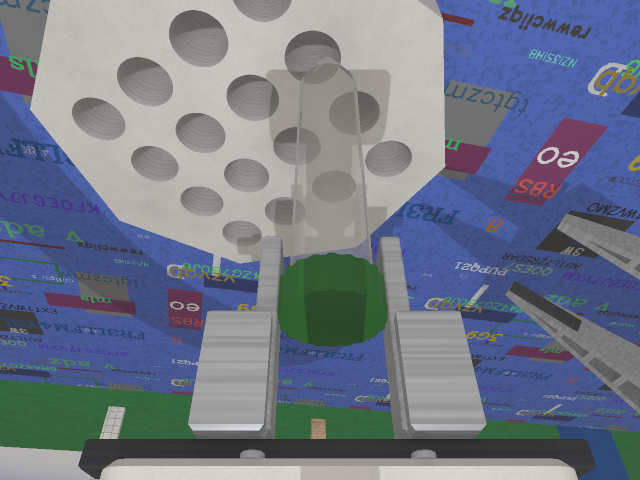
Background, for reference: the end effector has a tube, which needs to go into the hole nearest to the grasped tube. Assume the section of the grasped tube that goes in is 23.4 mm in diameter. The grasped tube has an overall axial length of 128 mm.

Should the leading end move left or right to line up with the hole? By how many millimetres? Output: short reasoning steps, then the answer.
Leading end at (327, 63), hole at (312, 58)
Gap along the axis ≈ 3.1 mm
Pushed straight in, it lands at (327, 59)
Its miss has a component of 14.6 px right
Scale that way ≈ 2.27 px/mm
Offset = 14.6 / 2.27 = 6.4 mm
Answer: 6.4 mm left
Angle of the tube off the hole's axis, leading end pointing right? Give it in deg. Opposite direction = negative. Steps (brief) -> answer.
Leading end at (327, 63)
50 mm back along its center line: (328, 134)
If it were straight, that would be at (329, 133)
The difference has a component of 1.1 px left
At about 2.72 px/mm, that's 1.1 / 2.72 = 0.4 mm
Its rear end leans asin(0.4 / 50) = 0° that way
Answer: 0
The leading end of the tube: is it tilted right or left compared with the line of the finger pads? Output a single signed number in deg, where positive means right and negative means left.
0
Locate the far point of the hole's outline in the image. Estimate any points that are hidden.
(313, 84)
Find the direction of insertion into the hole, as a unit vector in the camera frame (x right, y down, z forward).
[0.00, -0.77, 0.64]
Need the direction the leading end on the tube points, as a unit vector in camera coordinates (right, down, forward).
[0.01, -0.77, 0.64]
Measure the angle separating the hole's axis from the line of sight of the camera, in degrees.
28
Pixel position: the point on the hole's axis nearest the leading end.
(312, 62)
